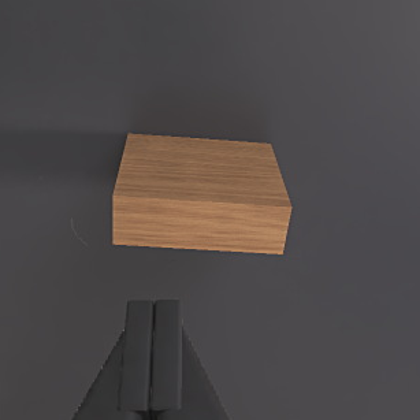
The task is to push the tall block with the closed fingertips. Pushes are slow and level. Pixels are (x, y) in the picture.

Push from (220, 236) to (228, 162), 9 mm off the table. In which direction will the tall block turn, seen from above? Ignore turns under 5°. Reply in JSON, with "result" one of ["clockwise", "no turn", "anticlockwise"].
{"result": "anticlockwise"}
